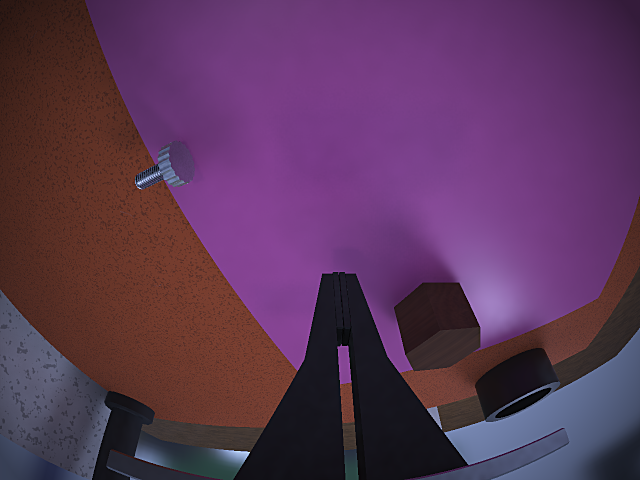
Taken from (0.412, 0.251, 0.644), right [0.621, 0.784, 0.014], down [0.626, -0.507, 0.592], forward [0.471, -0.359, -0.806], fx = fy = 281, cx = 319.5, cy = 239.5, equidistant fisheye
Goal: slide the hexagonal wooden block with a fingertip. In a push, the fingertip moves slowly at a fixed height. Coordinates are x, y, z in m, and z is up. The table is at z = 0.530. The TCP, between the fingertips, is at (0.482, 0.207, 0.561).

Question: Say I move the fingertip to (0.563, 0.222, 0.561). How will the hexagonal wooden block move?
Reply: It slides along with almost no turn.

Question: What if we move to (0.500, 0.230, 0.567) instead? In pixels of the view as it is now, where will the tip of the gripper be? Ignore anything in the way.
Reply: (409, 288)
